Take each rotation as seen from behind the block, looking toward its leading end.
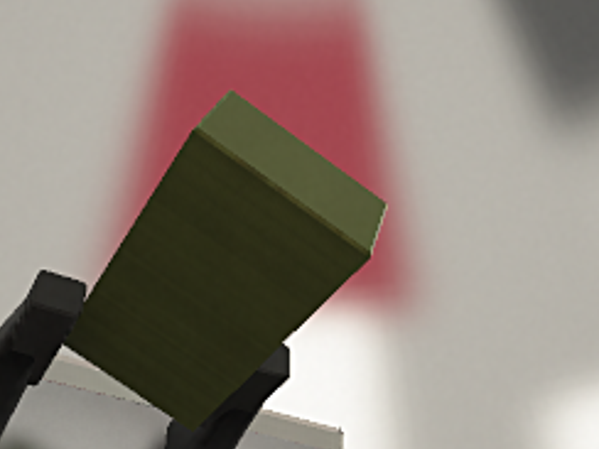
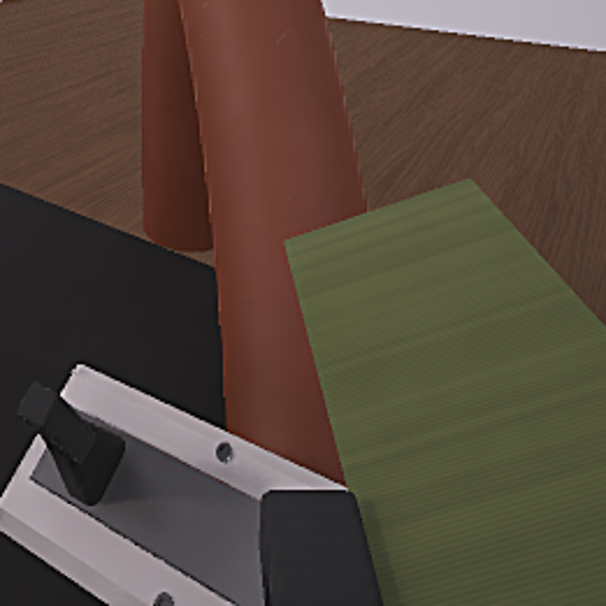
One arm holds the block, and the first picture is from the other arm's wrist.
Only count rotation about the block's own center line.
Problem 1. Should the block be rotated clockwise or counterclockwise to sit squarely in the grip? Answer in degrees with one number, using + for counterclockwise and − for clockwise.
-21
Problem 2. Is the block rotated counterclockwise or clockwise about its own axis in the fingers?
counterclockwise
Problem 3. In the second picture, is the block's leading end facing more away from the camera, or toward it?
away
